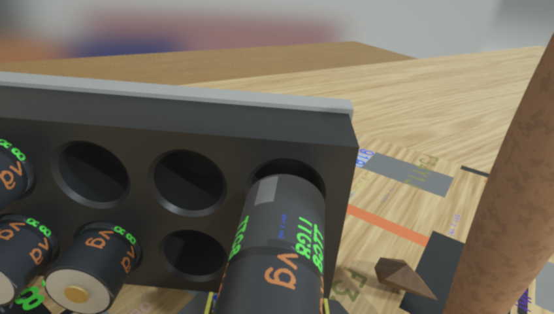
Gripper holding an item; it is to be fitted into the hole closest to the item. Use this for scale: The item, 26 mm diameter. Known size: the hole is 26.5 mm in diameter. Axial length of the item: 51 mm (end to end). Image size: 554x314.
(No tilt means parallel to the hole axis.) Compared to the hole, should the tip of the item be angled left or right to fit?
Left.

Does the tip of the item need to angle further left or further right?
Further left

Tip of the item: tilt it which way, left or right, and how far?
3° to the left

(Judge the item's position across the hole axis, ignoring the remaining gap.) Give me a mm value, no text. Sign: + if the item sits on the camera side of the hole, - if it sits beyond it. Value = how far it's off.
4.0

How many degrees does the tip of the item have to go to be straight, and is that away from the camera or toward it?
6°, away from the camera

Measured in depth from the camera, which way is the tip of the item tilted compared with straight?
Toward the camera

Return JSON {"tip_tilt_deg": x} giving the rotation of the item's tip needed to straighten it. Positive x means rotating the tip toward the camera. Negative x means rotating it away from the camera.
{"tip_tilt_deg": -6}
